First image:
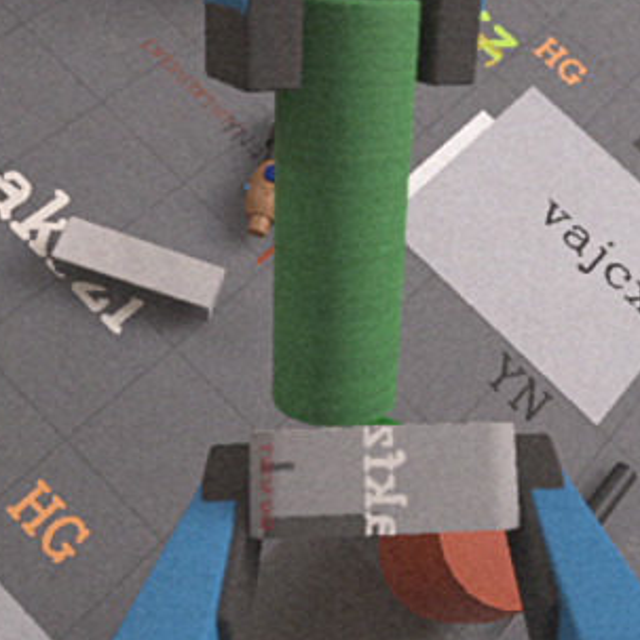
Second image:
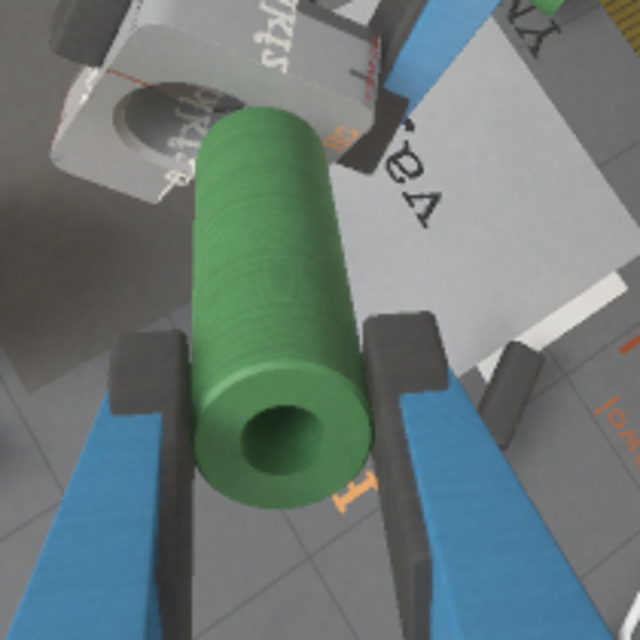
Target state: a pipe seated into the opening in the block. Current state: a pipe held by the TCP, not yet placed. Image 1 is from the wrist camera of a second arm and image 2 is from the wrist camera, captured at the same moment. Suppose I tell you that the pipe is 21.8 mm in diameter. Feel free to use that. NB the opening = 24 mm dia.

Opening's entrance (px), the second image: (191, 131)
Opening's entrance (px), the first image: (397, 425)
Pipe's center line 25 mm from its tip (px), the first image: (338, 262)
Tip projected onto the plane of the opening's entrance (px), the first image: (334, 428)
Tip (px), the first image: (334, 395)

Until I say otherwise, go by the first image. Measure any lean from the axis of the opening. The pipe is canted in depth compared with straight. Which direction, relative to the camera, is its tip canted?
Away from the camera

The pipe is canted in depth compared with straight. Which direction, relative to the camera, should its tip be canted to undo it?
Toward the camera
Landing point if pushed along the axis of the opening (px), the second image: (265, 137)
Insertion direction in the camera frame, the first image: [0.03, 0.98, -0.20]
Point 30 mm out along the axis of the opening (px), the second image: (157, 288)
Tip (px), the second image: (261, 165)
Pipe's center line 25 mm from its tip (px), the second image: (267, 244)

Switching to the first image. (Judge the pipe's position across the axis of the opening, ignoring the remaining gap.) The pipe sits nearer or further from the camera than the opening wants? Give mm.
Nearer, 6 mm.
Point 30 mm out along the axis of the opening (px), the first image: (393, 264)

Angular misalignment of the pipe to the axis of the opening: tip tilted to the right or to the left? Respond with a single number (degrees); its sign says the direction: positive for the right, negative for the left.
-4

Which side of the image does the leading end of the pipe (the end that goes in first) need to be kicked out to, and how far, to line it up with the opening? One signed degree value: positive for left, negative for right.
-4°
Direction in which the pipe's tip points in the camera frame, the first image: [-0.06, 0.95, 0.32]

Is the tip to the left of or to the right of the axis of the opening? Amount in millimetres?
11 mm left

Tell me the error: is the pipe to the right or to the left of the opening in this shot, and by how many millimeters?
To the left, 11 millimeters
